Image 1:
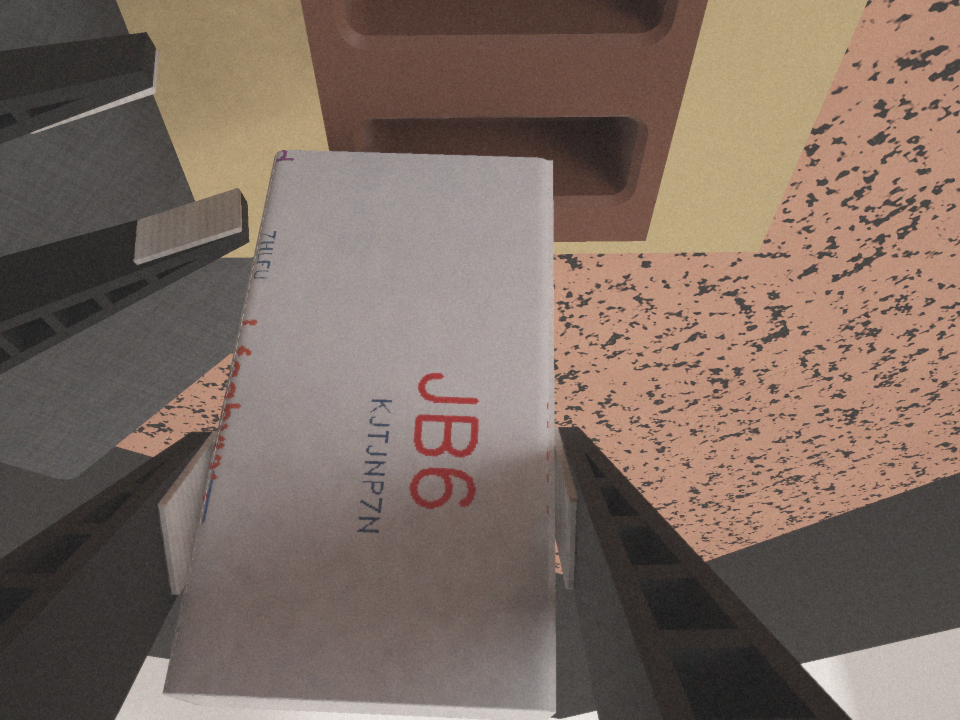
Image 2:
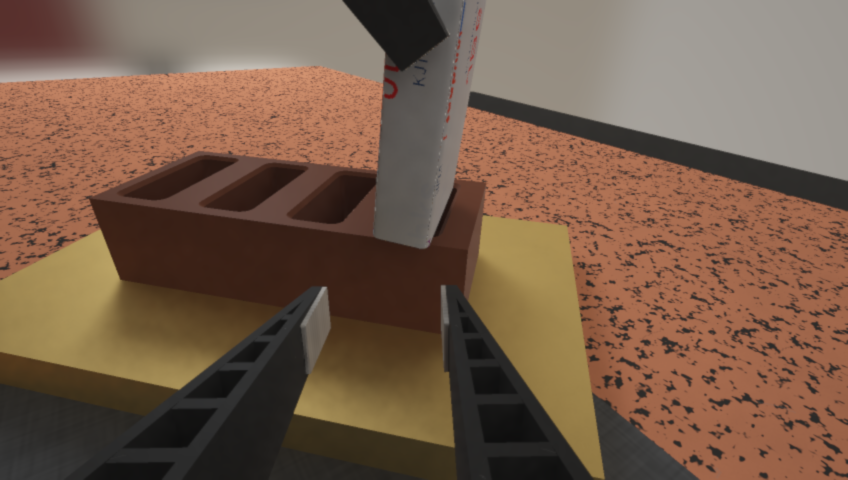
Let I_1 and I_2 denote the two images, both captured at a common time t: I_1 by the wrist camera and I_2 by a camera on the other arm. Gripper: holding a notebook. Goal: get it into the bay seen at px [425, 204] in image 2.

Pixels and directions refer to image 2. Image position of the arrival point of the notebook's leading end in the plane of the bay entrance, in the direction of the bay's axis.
(417, 221)
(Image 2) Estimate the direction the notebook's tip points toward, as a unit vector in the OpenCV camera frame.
[-0.13, 0.82, 0.56]
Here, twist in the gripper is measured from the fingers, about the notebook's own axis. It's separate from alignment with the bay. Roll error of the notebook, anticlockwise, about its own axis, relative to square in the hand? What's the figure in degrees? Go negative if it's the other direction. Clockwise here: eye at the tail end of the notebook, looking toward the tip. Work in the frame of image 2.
+0.2
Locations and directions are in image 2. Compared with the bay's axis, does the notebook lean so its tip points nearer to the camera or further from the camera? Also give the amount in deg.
Further, 4.5 degrees
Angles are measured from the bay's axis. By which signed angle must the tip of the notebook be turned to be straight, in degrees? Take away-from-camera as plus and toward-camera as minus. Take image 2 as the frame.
-4.5°
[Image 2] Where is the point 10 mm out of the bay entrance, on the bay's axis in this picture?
(425, 185)
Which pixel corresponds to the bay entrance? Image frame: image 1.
(500, 164)
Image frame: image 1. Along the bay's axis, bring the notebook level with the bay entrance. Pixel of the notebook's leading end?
(415, 167)
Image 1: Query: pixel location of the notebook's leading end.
(415, 188)
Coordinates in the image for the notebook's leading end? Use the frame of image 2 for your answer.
(417, 207)
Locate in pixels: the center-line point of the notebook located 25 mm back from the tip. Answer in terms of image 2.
(424, 156)
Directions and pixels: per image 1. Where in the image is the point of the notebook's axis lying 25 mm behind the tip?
(406, 276)
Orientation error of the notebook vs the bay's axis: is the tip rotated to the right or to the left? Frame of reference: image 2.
Left
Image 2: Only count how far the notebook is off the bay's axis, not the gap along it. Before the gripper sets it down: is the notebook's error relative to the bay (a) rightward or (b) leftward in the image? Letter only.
b
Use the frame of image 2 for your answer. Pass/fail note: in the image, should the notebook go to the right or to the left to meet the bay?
To the right
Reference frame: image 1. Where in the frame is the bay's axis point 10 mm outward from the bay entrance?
(501, 194)
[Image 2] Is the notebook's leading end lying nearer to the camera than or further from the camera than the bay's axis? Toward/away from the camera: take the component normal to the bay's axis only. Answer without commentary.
Nearer
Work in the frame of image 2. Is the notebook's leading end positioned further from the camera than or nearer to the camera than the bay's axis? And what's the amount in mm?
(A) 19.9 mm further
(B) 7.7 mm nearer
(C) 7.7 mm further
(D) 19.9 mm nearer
D
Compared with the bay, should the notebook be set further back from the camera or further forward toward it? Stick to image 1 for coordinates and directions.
Further forward
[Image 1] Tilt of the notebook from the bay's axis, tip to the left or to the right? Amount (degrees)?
Right, 3.2 degrees
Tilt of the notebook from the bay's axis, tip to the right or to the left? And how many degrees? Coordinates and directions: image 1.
Right, 3.2 degrees
